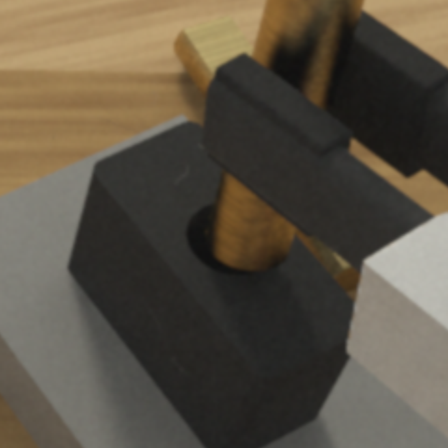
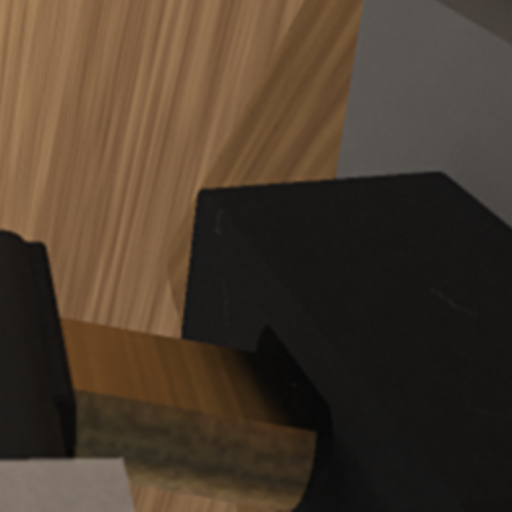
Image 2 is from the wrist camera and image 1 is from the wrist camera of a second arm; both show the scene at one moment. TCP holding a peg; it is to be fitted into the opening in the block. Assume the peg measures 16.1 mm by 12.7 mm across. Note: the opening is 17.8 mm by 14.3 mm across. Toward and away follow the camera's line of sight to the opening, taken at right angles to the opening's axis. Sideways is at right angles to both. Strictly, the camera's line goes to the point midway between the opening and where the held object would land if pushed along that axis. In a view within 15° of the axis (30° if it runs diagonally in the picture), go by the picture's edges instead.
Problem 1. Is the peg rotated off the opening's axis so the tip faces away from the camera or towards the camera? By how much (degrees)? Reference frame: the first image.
towards, 15°

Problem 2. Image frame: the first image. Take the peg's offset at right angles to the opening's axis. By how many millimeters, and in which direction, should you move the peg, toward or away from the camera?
2.3 mm away from the camera

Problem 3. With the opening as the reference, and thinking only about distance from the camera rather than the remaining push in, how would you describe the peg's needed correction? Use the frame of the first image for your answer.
Further from the camera

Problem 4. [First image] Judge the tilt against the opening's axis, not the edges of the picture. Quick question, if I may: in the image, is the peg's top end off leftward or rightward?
It is off 5° leftward.

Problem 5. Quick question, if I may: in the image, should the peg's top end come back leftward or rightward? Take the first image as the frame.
It should come back 5° rightward.

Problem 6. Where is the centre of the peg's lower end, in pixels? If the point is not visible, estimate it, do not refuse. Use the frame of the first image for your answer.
(246, 246)

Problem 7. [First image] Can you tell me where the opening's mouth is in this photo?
(231, 238)

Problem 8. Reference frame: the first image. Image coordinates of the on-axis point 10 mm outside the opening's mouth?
(243, 207)

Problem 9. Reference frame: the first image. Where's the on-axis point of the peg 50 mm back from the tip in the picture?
(308, 23)

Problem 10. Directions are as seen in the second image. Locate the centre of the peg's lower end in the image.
(290, 430)

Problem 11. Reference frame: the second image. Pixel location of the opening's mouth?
(291, 403)

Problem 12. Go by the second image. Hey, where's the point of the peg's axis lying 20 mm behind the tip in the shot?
(109, 397)

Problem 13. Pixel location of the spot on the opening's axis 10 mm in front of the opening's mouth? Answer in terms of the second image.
(207, 413)

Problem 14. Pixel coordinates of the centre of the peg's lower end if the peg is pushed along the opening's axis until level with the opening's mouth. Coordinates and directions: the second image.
(308, 427)

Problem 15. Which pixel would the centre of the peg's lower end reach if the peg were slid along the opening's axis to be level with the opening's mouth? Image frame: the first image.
(243, 252)
